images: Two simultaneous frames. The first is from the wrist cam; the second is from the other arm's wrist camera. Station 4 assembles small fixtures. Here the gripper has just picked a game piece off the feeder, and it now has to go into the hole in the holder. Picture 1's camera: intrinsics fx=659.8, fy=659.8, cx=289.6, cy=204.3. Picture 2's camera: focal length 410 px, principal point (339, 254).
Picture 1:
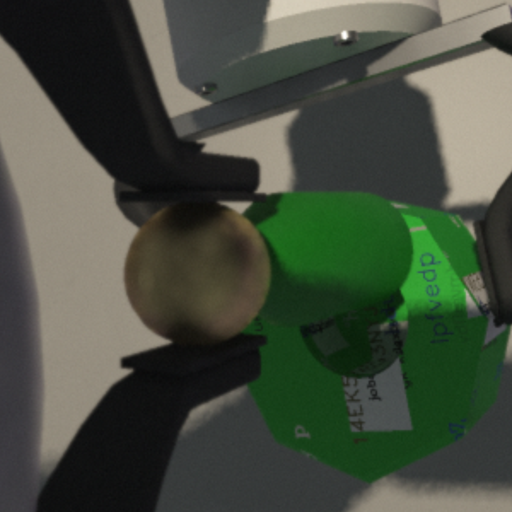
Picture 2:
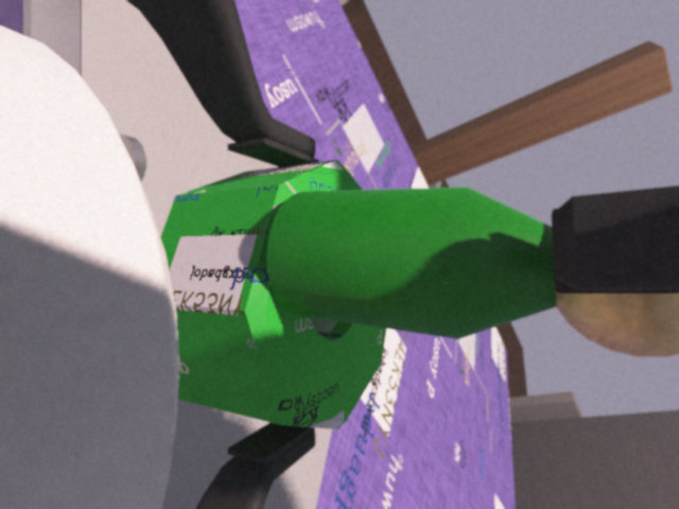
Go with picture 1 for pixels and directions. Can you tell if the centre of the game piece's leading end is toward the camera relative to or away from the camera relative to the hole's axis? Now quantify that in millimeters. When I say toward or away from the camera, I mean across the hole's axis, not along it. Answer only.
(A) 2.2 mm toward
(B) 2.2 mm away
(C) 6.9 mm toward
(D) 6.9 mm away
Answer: C
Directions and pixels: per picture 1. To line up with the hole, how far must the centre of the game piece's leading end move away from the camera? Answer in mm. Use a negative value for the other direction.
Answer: +6.9
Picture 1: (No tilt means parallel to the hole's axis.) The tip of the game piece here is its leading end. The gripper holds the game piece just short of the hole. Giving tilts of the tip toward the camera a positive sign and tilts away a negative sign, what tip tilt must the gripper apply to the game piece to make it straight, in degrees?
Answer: -3°
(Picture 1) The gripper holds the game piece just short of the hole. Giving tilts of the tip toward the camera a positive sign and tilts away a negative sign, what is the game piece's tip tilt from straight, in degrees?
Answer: +3°
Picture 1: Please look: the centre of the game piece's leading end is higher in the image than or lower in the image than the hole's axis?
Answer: higher
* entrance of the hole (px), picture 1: (350, 317)
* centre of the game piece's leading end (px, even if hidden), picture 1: (361, 247)
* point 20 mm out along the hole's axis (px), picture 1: (302, 334)
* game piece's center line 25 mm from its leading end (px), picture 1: (294, 257)
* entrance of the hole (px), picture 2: (337, 280)
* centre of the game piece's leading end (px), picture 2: (304, 253)
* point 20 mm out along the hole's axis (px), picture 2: (430, 283)
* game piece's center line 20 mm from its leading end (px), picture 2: (409, 259)
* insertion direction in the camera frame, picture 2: [-0.87, 0.00, 0.49]
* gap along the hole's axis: 0.7 mm
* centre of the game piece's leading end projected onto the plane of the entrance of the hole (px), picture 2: (300, 253)
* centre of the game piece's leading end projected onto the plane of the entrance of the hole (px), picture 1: (363, 247)
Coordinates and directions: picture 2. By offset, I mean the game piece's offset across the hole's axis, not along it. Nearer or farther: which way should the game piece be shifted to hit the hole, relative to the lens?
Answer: Farther
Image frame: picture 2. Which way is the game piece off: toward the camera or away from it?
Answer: Toward the camera, 13.7 mm.
